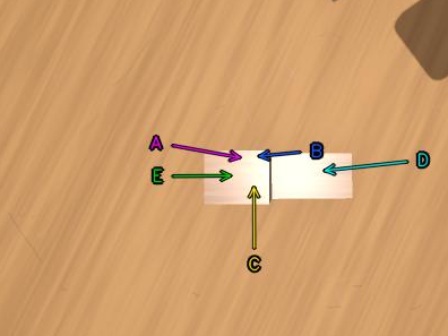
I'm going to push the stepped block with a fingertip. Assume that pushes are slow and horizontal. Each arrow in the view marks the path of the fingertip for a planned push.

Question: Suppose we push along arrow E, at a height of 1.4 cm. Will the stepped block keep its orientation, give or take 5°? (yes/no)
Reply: yes
